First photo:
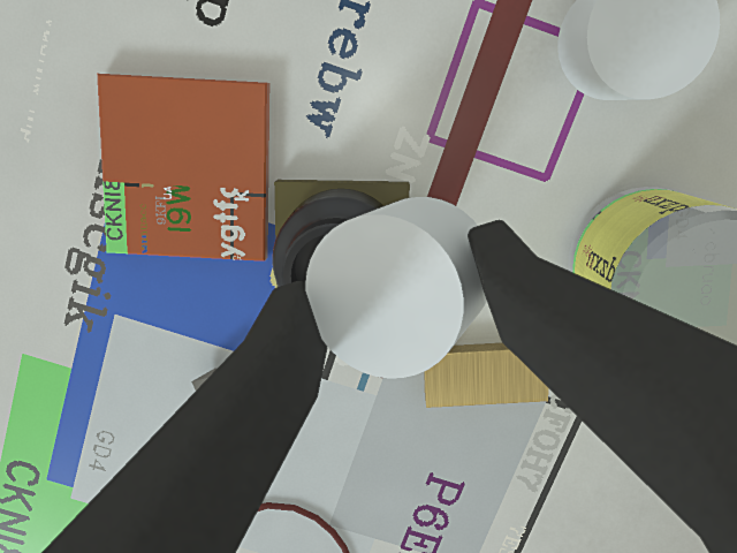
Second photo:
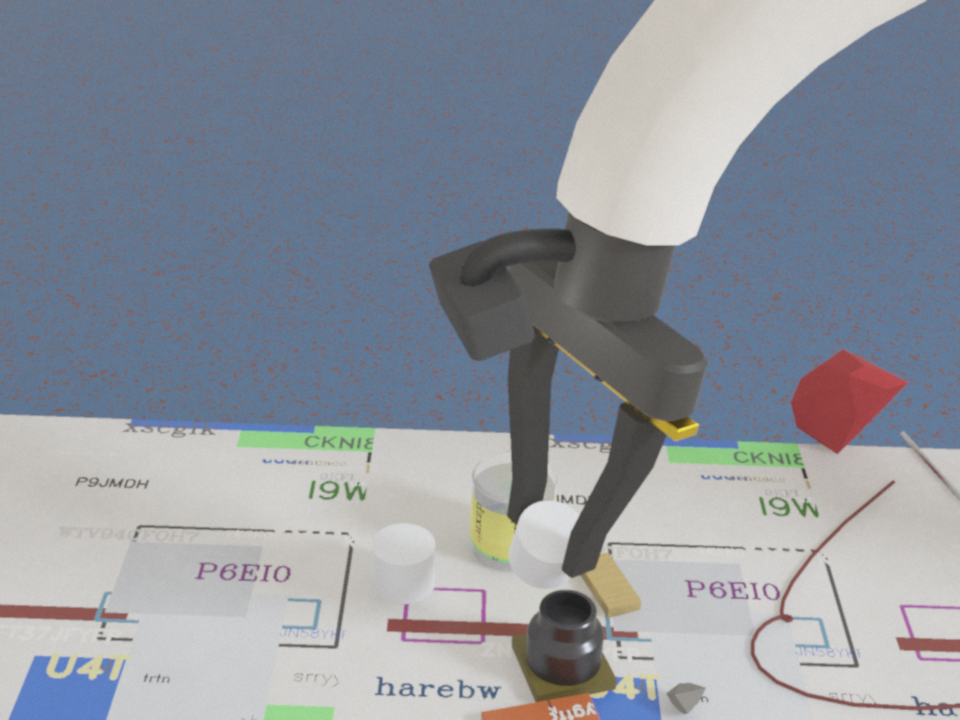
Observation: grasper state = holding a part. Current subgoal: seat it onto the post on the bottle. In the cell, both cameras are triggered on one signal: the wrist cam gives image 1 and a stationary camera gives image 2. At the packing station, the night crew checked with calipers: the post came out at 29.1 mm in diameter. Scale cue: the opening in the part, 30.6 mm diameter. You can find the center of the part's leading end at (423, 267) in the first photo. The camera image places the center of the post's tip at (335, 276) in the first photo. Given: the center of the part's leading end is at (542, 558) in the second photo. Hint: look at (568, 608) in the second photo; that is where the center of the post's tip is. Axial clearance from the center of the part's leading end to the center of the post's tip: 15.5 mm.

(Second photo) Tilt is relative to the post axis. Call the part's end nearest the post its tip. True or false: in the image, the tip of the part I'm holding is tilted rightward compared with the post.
False
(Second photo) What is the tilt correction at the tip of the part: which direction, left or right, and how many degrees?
Right, 8.3°
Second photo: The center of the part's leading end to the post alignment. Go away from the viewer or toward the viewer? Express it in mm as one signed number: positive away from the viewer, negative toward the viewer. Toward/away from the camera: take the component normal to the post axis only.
-18.3
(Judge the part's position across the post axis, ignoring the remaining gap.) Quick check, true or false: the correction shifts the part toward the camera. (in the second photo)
True
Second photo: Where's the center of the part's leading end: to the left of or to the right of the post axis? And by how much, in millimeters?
15.0 mm left
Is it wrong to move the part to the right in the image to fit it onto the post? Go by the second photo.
No
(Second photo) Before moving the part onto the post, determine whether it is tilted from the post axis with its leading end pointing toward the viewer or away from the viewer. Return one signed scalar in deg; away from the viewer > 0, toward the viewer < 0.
20.4
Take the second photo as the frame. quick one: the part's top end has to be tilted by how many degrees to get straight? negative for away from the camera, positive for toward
-20.4°
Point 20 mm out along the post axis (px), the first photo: (329, 298)
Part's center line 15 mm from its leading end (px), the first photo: (402, 282)
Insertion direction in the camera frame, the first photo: [0.01, -0.26, 0.97]
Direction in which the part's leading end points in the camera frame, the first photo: [0.38, -0.24, 0.89]
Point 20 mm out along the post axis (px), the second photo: (570, 578)
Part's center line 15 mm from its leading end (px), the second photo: (547, 544)
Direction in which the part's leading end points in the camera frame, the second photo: [-0.14, 0.58, 0.80]
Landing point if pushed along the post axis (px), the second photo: (540, 581)
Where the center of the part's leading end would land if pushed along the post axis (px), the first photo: (419, 253)
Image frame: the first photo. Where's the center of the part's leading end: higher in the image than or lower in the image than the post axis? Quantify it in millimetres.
6.6 mm higher
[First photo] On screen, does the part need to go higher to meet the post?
No
